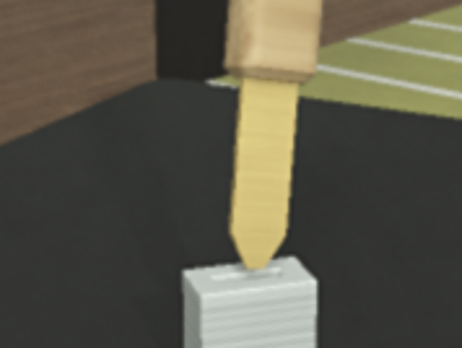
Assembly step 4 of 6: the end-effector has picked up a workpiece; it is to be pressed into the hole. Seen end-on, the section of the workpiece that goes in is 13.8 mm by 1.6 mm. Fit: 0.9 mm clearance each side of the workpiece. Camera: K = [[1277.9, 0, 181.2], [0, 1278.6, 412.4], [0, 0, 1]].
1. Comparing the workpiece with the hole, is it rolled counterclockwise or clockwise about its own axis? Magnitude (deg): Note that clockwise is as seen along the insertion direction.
10° counterclockwise

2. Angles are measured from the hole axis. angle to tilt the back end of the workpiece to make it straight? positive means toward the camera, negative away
+20°

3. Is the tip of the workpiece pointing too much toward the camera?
Yes

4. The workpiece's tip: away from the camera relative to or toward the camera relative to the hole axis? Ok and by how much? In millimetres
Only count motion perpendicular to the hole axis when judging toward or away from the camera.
4.0 mm toward

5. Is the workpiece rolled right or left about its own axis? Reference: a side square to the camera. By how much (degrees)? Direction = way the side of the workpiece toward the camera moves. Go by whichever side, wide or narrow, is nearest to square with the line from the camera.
29° right

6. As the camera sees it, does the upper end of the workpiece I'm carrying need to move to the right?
No
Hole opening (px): (249, 275)
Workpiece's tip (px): (254, 268)
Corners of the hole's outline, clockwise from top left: (214, 276), (279, 268), (284, 274), (219, 282)
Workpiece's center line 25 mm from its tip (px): (263, 156)
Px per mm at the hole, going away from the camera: 1.7
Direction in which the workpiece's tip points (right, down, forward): [-0.07, 0.98, 0.17]
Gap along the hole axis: 3.3 mm
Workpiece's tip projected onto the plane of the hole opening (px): (254, 282)
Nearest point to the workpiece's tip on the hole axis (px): (249, 262)
